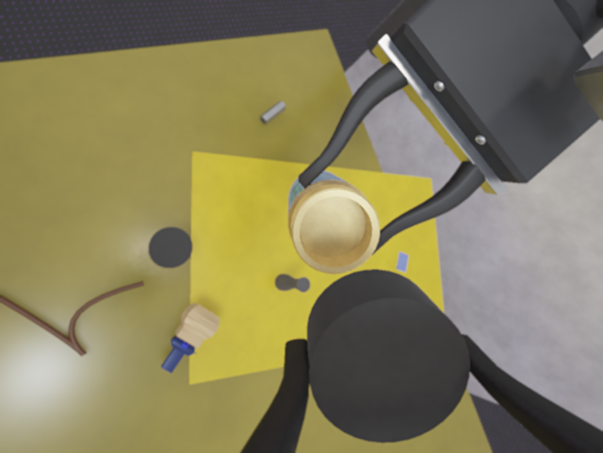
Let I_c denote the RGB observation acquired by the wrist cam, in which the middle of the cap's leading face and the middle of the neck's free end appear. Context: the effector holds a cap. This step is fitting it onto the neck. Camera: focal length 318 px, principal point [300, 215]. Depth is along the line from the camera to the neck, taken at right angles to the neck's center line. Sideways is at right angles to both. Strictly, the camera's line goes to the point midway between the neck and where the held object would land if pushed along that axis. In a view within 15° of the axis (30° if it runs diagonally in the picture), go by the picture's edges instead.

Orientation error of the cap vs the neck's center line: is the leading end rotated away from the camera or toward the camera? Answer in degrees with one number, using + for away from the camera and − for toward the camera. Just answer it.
1.8

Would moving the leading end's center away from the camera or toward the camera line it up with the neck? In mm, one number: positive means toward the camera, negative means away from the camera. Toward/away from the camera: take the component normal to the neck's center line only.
25.4

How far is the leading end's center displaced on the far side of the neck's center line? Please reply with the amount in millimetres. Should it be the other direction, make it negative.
25.4
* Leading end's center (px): [370, 330]
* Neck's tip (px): [336, 232]
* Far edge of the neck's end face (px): [353, 268]
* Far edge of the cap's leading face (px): [396, 381]
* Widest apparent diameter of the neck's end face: 86 px
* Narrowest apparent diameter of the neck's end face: 82 px
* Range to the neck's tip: 15.6 cm
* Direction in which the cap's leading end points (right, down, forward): [-0.01, -0.18, 0.98]
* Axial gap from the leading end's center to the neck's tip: 44.9 mm
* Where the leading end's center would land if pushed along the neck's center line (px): [348, 280]
